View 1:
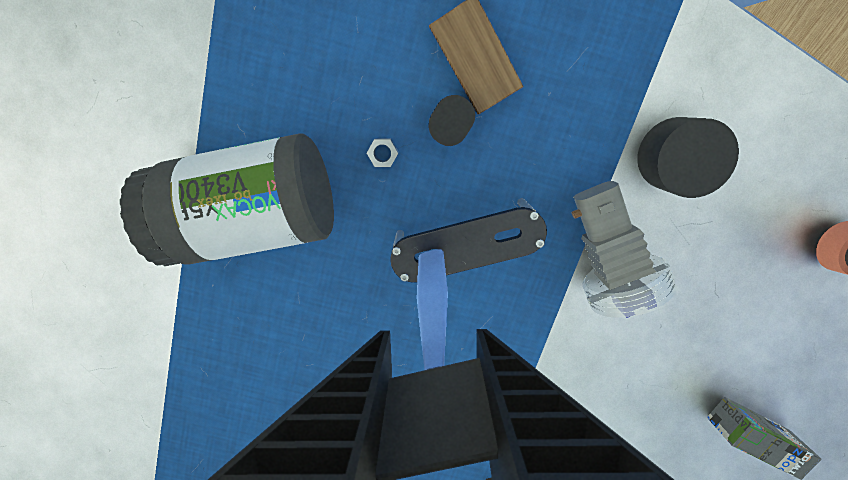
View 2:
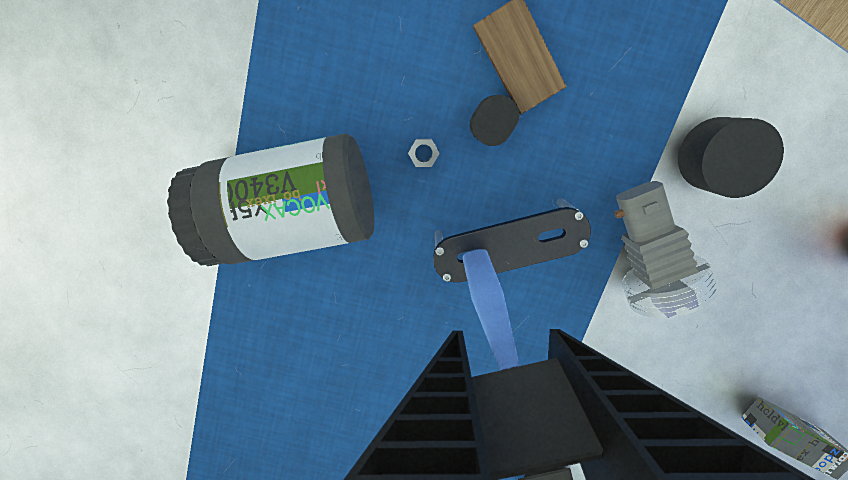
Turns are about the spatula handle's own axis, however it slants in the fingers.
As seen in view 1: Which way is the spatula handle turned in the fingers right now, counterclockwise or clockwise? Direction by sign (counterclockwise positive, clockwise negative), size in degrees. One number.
14
